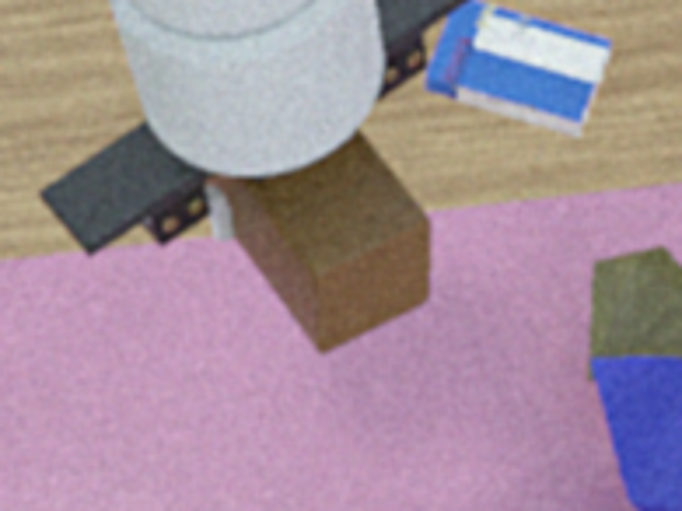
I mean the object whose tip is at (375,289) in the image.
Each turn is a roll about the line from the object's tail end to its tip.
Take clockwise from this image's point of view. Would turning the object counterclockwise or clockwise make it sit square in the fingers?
counterclockwise
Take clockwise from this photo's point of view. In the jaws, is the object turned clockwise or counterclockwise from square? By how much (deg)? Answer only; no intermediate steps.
clockwise, 7°
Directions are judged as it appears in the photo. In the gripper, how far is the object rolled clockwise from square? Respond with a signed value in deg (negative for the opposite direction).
7
